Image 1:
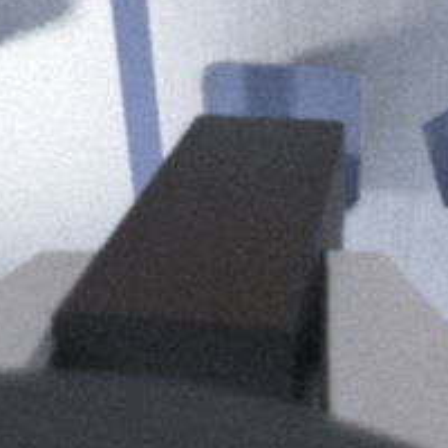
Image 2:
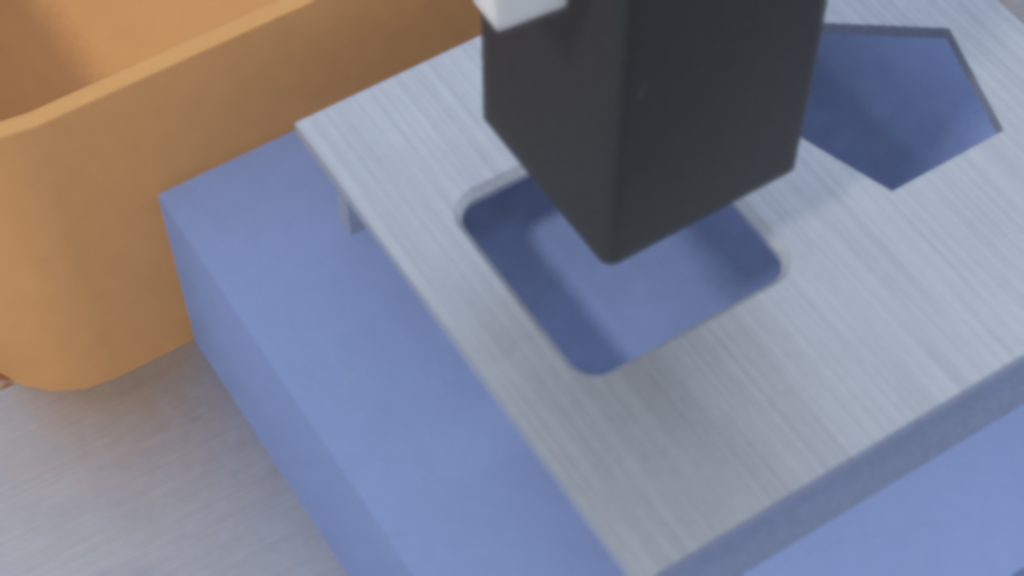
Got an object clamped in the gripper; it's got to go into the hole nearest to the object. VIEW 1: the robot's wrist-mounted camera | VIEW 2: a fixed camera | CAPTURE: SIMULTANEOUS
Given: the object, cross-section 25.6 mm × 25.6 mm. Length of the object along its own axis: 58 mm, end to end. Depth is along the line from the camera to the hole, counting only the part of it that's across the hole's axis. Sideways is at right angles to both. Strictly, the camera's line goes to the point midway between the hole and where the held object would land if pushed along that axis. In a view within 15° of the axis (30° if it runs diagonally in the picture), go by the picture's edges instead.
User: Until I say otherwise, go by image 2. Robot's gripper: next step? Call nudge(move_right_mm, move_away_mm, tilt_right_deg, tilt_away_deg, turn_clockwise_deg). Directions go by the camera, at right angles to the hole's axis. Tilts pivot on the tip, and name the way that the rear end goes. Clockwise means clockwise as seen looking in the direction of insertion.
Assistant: nudge(-1.0, 0.3, 0, 0, 0)
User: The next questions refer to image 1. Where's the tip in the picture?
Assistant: (270, 187)
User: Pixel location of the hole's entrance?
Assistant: (284, 142)
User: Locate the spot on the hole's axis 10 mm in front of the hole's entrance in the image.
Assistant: (275, 163)
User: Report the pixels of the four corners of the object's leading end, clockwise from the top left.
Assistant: (192, 113), (346, 120), (343, 256), (203, 247)
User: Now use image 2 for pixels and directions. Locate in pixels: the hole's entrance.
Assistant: (621, 235)
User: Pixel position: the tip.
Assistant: (637, 138)
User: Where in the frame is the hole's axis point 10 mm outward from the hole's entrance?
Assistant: (625, 182)
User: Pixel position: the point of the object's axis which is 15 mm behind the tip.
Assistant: (645, 46)
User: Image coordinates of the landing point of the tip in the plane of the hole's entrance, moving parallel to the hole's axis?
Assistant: (629, 237)
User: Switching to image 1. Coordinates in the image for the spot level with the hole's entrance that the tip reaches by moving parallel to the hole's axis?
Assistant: (287, 146)
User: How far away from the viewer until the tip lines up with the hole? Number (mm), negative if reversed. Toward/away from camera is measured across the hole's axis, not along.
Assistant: -0.5
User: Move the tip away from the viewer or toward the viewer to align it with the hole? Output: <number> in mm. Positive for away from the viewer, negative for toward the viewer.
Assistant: -0.5
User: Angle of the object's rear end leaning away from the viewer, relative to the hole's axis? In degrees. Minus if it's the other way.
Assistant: 0
